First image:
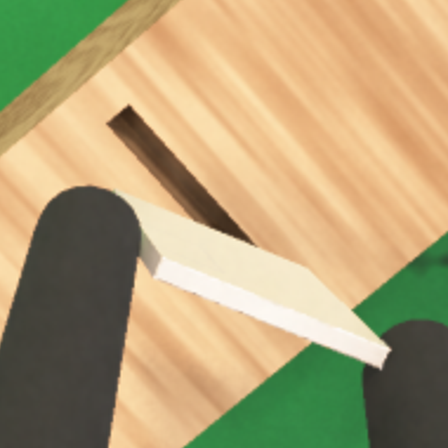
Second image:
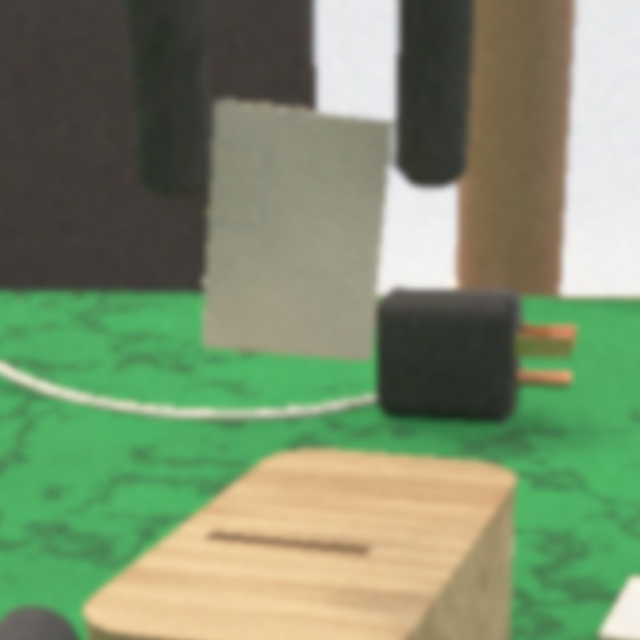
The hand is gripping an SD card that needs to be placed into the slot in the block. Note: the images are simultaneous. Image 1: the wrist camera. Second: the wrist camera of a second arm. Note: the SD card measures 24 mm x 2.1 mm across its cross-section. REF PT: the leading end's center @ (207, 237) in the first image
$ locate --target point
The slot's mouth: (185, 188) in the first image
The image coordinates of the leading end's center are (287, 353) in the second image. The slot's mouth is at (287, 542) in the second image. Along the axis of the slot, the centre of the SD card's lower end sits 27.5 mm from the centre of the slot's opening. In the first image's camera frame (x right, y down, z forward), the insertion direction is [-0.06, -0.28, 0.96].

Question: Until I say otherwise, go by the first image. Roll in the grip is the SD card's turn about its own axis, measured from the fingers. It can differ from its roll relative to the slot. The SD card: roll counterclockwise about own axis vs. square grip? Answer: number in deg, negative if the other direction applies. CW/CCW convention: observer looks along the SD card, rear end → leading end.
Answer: -2
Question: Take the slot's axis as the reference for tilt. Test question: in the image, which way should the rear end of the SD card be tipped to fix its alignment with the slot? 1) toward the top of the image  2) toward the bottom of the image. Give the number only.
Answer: 2
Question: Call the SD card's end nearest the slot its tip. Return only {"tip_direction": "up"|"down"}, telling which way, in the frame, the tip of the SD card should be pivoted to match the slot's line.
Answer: {"tip_direction": "up"}
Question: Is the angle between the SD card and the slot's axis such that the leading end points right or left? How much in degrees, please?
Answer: 9° left
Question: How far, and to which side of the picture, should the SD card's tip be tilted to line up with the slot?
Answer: 9° to the right
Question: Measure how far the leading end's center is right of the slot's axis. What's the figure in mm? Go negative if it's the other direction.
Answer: +2.0
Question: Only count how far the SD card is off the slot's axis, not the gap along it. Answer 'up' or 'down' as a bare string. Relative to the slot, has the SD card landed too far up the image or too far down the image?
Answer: up
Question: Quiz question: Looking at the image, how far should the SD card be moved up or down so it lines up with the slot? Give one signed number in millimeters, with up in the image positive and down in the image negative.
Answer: -1.8 mm
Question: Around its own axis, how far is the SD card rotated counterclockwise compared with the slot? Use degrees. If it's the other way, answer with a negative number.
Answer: +24
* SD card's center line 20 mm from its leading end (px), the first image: (246, 282)
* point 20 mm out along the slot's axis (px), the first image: (188, 233)
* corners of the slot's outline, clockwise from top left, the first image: (105, 123), (128, 103), (262, 251), (239, 270)
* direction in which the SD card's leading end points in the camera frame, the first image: [-0.22, -0.22, 0.95]
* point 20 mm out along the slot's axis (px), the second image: (282, 410)
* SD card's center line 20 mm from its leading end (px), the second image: (298, 204)
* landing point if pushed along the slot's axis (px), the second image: (293, 536)
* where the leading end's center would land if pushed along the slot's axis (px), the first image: (200, 175)
